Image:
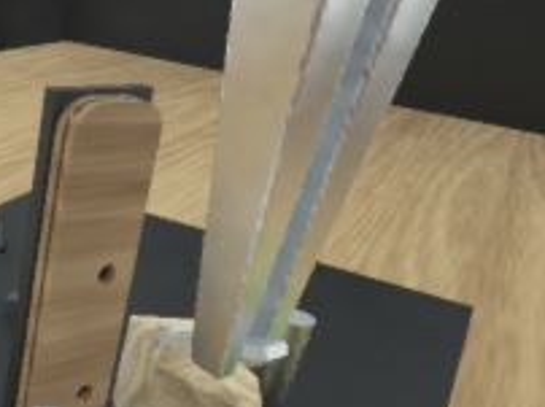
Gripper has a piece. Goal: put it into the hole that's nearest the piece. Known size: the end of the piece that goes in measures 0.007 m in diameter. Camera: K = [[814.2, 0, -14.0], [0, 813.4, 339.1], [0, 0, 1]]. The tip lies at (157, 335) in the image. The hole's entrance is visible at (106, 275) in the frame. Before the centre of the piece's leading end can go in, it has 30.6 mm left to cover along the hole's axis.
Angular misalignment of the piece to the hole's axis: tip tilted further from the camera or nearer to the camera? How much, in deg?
further, 13°

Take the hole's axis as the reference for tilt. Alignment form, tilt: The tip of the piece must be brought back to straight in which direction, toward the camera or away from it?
The tip must be brought back 13° toward the camera.

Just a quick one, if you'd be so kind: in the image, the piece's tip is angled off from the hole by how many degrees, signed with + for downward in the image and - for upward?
+18°

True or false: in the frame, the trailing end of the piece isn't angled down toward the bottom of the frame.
True

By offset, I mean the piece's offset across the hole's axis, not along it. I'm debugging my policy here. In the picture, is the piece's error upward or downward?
Downward

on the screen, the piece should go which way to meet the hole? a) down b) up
b
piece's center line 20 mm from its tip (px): (203, 341)
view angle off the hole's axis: 49°
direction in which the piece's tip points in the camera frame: [-0.52, -0.09, 0.85]
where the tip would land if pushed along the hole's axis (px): (96, 296)
